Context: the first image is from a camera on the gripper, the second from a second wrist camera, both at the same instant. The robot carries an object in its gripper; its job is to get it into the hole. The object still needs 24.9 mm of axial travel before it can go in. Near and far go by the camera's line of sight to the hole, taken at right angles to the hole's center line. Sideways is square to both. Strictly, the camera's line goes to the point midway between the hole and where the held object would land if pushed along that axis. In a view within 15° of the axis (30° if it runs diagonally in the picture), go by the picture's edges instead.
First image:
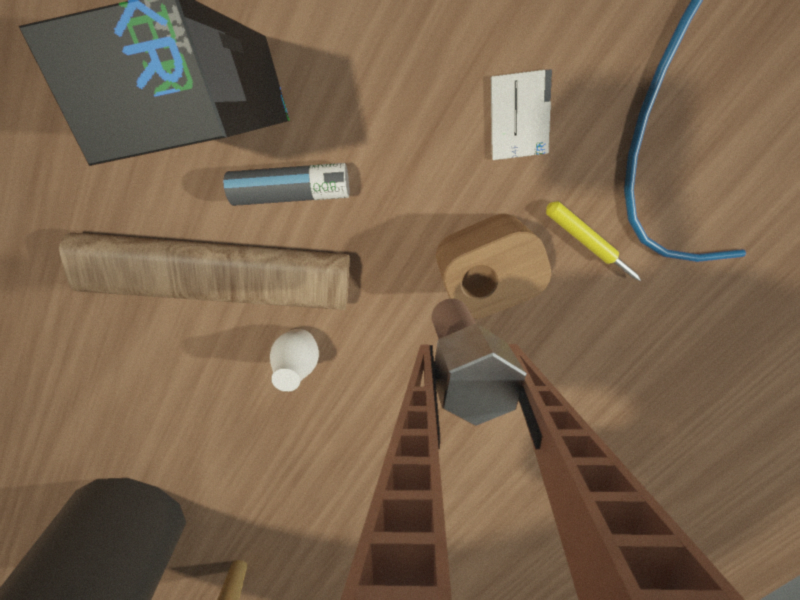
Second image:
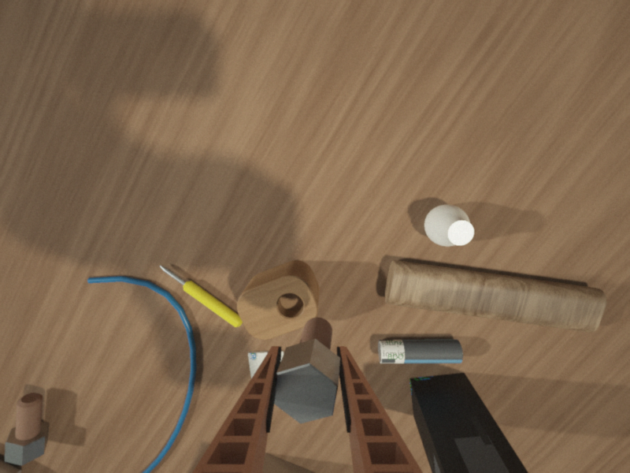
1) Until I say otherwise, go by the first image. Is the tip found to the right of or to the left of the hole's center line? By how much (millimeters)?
15.4 mm left

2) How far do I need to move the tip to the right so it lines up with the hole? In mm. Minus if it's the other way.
15.4

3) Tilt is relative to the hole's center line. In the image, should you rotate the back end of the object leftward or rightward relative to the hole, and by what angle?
Leftward, 3.6°
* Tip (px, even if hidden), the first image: (448, 312)
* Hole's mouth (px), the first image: (479, 282)
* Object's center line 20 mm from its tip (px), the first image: (461, 341)
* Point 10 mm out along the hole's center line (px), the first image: (484, 292)
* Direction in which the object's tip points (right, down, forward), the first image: [-0.10, -0.44, 0.89]
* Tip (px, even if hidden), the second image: (318, 328)
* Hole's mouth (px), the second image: (290, 306)
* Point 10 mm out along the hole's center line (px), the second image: (288, 314)
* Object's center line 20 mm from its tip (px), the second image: (313, 352)
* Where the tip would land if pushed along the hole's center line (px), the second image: (320, 306)
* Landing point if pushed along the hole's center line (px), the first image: (440, 285)

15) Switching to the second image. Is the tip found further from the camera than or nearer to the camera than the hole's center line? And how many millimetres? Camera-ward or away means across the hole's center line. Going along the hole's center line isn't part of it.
3.1 mm nearer

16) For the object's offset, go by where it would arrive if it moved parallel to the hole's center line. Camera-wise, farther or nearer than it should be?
Nearer
